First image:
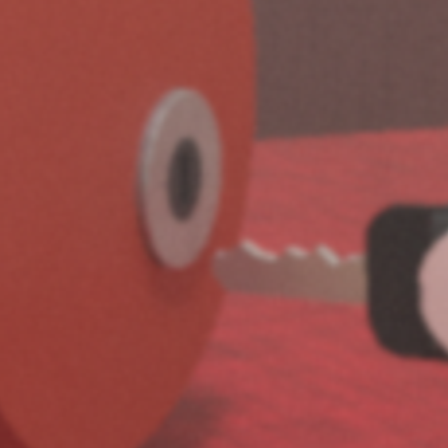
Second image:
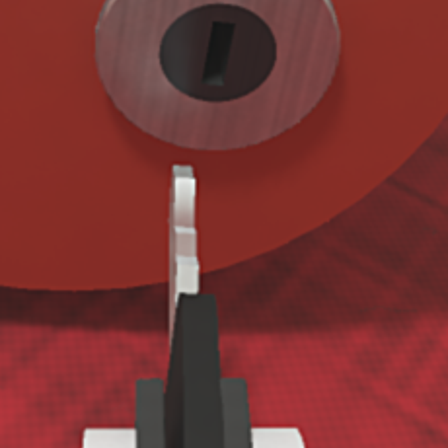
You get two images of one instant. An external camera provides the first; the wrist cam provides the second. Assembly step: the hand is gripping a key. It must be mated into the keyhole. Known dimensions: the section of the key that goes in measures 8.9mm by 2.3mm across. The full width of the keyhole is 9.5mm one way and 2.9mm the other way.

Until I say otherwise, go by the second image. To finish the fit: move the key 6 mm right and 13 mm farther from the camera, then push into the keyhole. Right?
Not yet. That move goes the wrong way. Roll the key 3° clockwise, as seen from its tail end. Shift the key 6 mm right and 13 mm closer to the camera. Then guide it straight in.
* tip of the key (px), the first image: [214, 263]
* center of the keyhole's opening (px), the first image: [184, 179]
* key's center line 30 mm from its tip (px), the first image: [371, 277]
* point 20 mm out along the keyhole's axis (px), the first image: [287, 189]
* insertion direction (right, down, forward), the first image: [-0.89, 0.02, 0.45]
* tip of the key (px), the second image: [181, 174]
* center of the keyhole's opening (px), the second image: [218, 53]
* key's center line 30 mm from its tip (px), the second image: [185, 364]
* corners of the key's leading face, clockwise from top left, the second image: [173, 165], [191, 166], [189, 184], [171, 182]
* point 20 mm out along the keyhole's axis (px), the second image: [228, 157]
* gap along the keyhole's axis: 7 mm
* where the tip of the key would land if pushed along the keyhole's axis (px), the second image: [179, 137]
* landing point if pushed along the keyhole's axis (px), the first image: [176, 259]
